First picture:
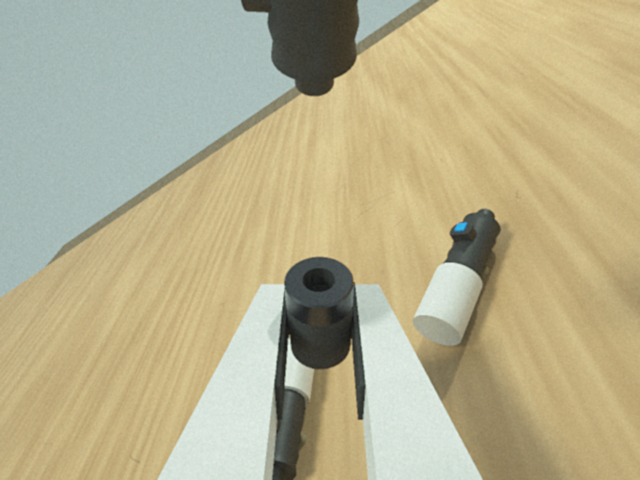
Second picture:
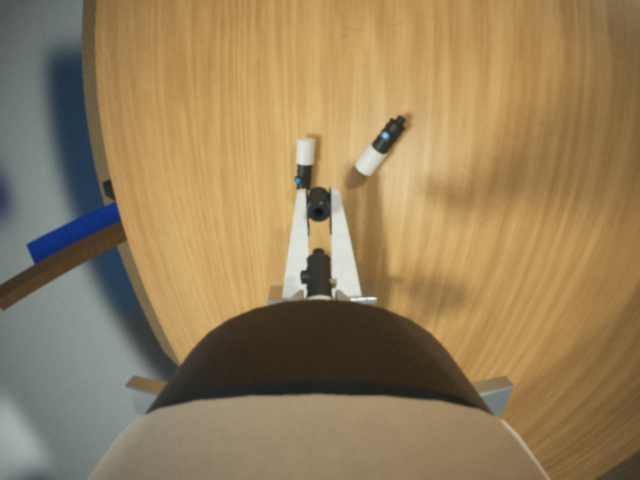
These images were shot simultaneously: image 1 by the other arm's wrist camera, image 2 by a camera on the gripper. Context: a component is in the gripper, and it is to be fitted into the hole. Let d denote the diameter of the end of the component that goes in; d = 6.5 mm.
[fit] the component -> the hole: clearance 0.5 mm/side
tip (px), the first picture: (314, 83)
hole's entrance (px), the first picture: (318, 279)
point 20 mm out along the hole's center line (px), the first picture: (316, 209)
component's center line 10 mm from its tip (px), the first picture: (313, 28)
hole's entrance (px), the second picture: (318, 212)
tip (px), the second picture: (318, 251)
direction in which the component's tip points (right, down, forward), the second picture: [-0.02, -0.80, 0.60]
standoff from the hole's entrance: 44.1 mm
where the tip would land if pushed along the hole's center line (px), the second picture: (318, 209)
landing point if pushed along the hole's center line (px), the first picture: (319, 270)
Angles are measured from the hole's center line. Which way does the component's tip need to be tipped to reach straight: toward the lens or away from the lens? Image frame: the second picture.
Away from the lens, by 16.2°.
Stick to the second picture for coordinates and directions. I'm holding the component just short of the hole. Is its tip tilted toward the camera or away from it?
Toward the camera.
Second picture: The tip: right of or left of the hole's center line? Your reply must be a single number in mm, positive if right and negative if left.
0.0
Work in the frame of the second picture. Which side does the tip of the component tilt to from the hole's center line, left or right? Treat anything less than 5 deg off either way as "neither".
neither
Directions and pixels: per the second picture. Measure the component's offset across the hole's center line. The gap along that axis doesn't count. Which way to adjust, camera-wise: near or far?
Far.
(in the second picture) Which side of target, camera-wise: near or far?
Near.
